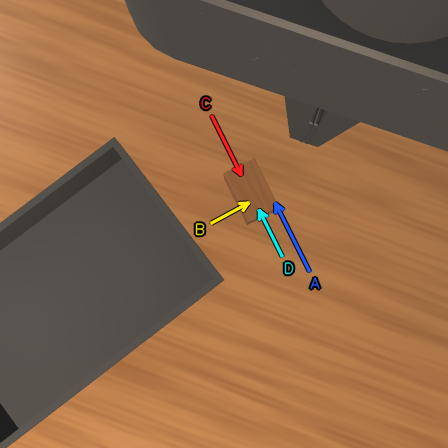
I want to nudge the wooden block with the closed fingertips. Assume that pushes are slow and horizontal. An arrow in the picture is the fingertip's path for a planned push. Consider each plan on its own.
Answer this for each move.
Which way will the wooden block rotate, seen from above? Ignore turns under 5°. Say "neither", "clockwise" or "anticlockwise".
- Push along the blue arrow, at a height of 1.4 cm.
anticlockwise
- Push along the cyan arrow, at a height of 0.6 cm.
neither
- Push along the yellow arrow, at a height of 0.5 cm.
anticlockwise
